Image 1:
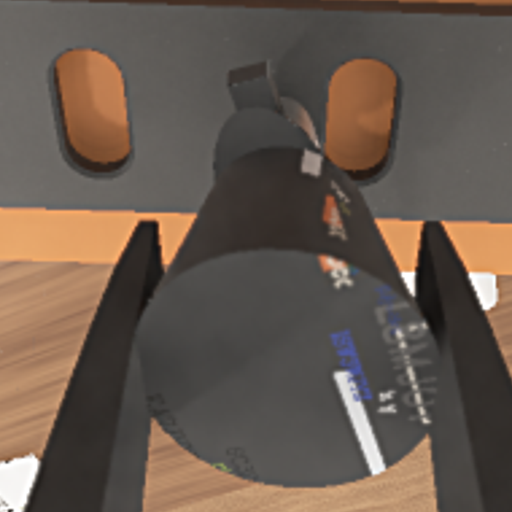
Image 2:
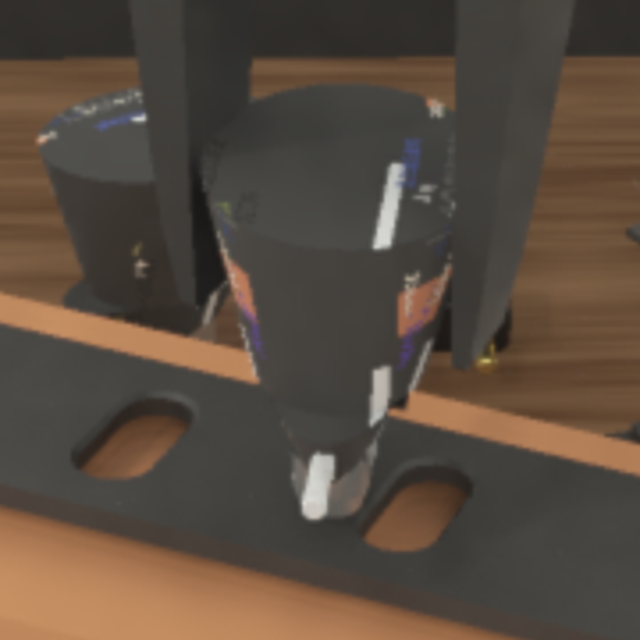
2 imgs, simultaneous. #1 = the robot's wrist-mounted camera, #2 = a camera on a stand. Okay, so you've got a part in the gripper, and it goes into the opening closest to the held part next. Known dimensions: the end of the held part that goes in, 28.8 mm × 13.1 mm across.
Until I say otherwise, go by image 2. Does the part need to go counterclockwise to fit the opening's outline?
No
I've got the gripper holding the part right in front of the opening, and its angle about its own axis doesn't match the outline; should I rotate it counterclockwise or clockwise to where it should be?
Rotate it 17° clockwise.
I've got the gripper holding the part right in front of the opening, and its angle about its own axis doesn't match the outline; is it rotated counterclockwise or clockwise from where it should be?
It's rotated 17° counterclockwise from where it should be.
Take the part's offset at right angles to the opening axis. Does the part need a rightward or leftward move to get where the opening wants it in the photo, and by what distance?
Rightward, 14.3 mm
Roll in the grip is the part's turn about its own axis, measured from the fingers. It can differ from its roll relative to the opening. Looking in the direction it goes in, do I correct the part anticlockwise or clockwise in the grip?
clockwise
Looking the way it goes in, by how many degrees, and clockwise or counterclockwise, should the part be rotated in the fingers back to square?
It should be rotated 16° clockwise back to square.
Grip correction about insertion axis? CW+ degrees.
+16°
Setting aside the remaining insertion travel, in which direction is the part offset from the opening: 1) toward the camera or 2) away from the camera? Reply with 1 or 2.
2
